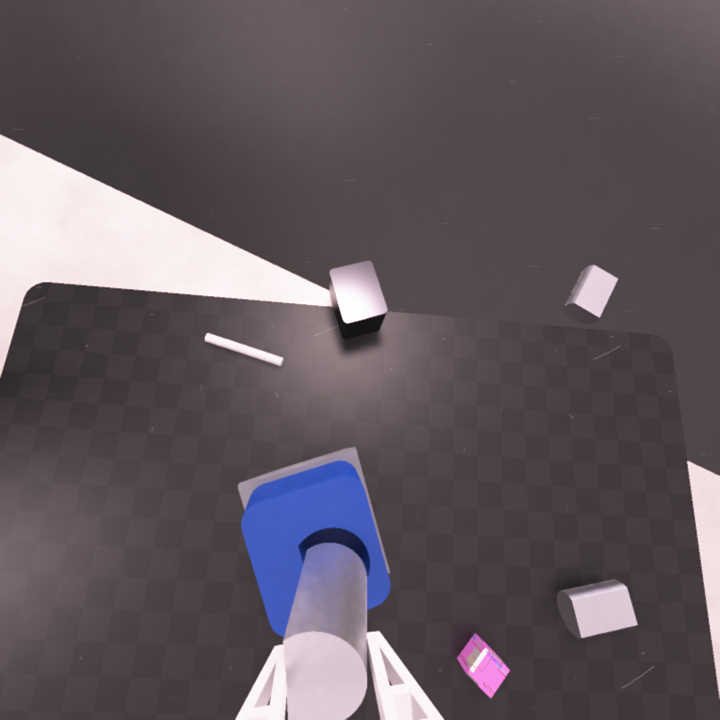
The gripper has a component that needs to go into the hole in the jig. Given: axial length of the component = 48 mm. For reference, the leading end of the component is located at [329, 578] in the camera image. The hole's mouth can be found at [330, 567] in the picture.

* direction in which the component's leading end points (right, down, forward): [0.02, -0.09, 1.00]
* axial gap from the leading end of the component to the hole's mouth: 5.2 mm
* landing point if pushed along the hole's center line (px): [329, 571]
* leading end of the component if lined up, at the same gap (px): [331, 574]
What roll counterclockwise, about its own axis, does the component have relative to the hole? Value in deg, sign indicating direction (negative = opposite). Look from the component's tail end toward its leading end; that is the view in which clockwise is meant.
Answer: -13
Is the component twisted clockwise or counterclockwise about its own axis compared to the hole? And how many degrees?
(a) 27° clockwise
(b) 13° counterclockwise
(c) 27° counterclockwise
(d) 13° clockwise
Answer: d
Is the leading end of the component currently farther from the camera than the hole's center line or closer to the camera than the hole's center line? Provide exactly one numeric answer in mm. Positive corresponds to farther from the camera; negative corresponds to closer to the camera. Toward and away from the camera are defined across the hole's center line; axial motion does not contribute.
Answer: 1.6
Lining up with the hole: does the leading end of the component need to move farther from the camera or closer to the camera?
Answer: closer
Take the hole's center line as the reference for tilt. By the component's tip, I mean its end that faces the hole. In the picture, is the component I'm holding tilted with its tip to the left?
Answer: No
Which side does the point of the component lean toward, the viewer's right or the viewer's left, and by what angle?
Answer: The viewer's right, 10°
